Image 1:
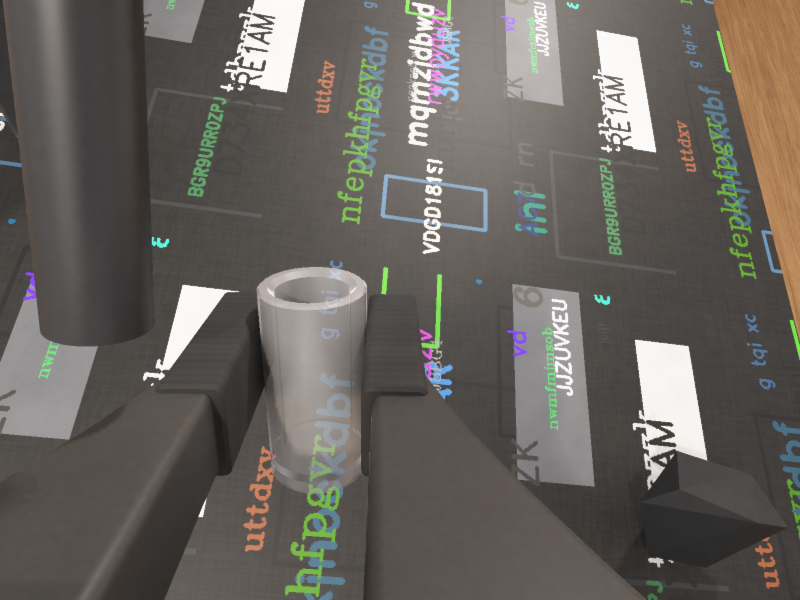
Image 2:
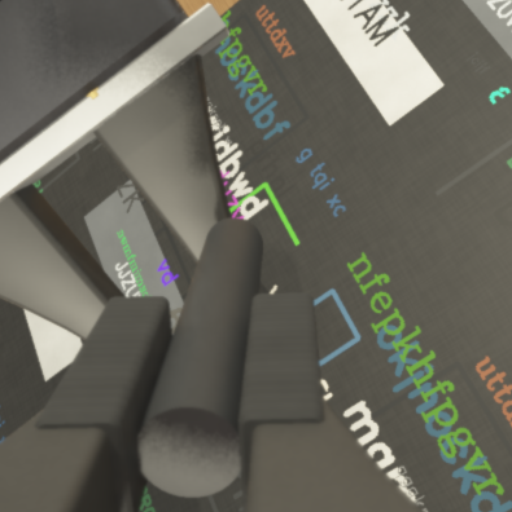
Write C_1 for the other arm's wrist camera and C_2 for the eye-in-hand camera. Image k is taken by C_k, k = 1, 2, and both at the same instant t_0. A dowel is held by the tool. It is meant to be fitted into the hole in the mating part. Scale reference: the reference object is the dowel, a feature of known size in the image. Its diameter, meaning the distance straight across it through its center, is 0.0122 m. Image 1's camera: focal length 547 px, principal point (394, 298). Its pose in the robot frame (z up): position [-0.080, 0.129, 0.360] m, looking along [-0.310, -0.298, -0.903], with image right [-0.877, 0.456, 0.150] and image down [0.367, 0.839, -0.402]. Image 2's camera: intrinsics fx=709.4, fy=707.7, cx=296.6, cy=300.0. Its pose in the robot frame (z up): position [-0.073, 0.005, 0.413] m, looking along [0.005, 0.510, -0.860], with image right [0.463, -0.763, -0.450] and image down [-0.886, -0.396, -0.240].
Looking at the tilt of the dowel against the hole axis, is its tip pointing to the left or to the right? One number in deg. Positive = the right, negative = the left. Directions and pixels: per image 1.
-6.2

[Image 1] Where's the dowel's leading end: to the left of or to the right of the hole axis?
left

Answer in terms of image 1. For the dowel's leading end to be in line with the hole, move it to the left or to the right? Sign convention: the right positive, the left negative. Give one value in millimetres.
29.1

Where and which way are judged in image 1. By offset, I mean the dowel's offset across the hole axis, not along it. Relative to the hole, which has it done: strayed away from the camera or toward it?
toward

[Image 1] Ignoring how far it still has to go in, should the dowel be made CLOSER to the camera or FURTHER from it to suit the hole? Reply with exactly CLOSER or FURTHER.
FURTHER

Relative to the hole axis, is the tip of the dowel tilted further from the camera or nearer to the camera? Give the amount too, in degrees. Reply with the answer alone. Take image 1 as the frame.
2.1 deg nearer
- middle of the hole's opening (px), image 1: (312, 285)
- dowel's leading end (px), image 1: (99, 324)
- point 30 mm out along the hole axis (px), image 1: (304, 96)
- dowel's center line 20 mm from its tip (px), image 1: (87, 155)
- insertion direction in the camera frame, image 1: [-0.02, 0.92, 0.40]
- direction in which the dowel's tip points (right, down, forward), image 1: [-0.11, 0.94, 0.33]
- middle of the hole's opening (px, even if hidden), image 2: (225, 385)
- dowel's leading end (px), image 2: (234, 245)
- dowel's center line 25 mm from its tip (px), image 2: (225, 289)
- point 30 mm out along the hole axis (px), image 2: (217, 448)
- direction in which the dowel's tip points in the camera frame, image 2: [-0.01, -0.39, 0.92]
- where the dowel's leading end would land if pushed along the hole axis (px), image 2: (235, 240)
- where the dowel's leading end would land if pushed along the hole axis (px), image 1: (107, 361)
